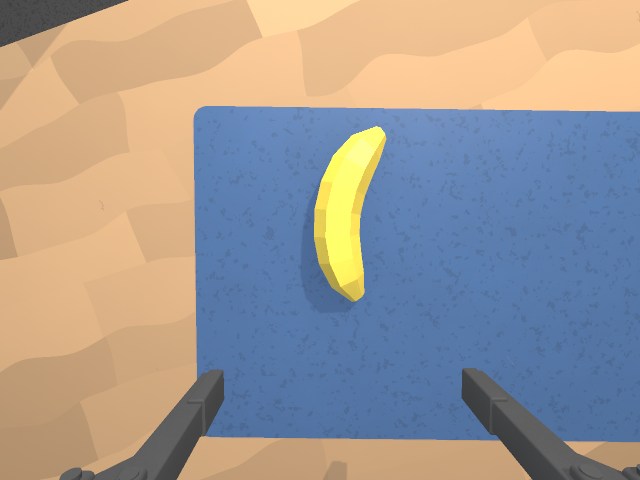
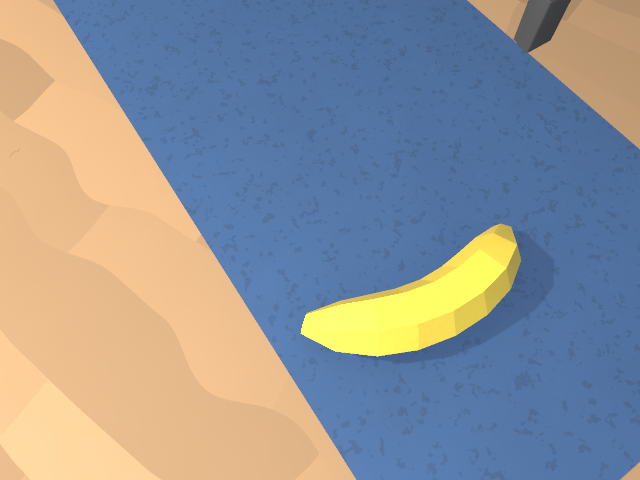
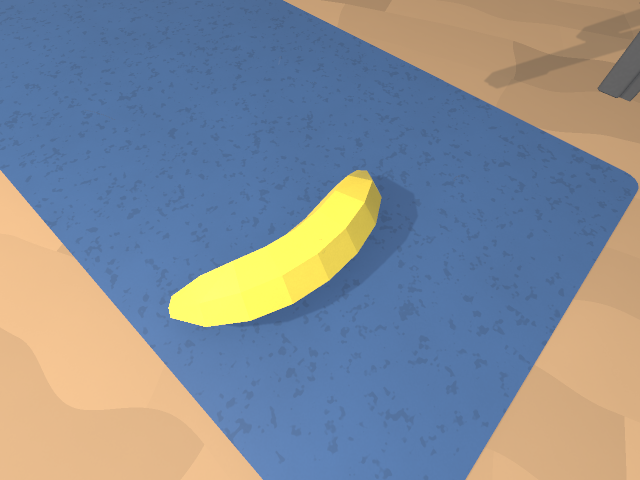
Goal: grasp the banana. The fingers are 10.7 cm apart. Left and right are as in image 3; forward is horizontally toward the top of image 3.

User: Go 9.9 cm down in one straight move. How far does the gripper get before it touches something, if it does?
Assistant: About 8.7 cm
